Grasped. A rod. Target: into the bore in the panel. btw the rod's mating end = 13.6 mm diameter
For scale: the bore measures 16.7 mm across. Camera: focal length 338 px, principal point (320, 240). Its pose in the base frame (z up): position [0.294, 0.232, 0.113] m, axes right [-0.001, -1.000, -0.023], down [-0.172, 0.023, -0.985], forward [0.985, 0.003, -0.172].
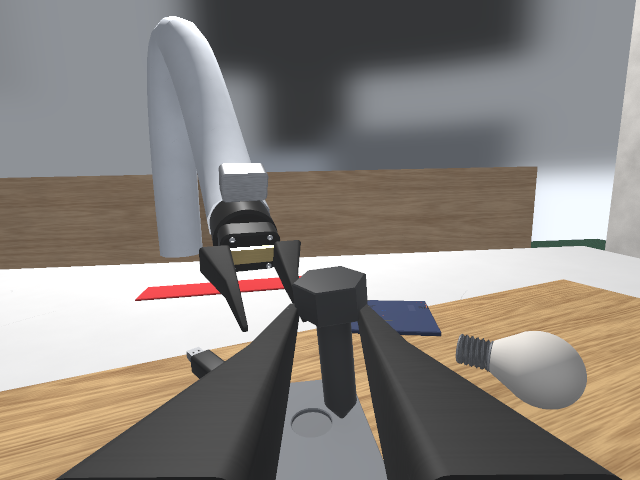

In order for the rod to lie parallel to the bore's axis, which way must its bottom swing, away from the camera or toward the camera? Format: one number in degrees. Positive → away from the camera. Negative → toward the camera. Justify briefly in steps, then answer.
If it were straight, the rod would be seen about 53° from end-on
It's seen about 47° from end-on
Its upper end leans 53 - 47 = 6° toward the camera, so its bottom points away from the camera
Answer: -6

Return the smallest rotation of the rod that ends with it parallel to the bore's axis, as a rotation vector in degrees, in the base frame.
[4, 5, 0]

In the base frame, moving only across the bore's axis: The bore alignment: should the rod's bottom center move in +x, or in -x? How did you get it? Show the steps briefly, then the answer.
Move right ≈ -12.6 mm, along [-0.01, -1.00, 0.00]
Move away from the camera ≈ -2.8 mm, along [1.00, -0.01, 0.00]
x: -12.6 × -0.01 + -2.8 × 1.0 = -2.7 mm
Answer: -x

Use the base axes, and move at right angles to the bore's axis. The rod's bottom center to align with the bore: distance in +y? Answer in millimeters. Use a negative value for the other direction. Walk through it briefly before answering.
Move right ≈ -12.6 mm, along [-0.01, -1.00, 0.00]
Move away from the camera ≈ -2.8 mm, along [1.00, -0.01, 0.00]
y: -12.6 × -1.0 + -2.8 × -0.01 = 12.6 mm
Answer: 12.6

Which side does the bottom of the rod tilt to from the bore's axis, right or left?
Right

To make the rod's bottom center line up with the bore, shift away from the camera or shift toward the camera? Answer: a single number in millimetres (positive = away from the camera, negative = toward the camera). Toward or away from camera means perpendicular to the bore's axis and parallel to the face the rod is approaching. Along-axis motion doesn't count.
-2.8

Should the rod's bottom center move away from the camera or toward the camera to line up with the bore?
Toward

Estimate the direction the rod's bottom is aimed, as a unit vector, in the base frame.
[0.09, -0.07, -0.99]

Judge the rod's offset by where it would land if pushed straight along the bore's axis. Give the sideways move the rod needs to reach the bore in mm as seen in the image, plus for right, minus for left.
-12.6 mm

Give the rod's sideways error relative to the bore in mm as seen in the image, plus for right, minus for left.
+12.6 mm
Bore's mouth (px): (311, 421)
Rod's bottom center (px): (341, 415)
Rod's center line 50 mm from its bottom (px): (332, 307)
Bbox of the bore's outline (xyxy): [291, 408, 331, 436]
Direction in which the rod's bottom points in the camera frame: [0.09, 0.96, 0.26]

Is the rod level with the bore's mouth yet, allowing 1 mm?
Yes
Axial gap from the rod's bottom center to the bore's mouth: 0.3 mm
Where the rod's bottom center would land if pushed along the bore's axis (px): (341, 416)
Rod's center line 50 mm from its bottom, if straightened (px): (340, 302)
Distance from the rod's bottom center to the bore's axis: 12.9 mm
